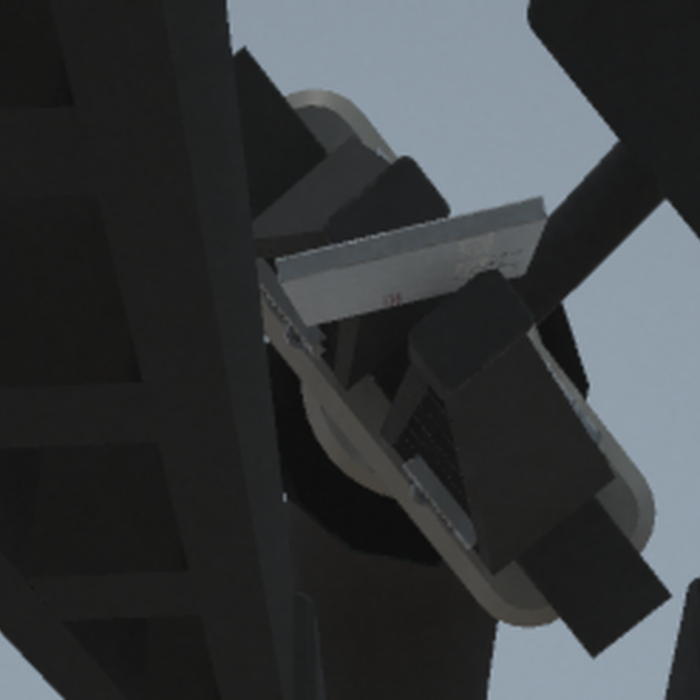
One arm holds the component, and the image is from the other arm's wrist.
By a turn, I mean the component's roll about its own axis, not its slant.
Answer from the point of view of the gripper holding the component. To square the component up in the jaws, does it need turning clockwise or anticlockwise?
clockwise
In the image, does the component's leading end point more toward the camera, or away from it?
toward
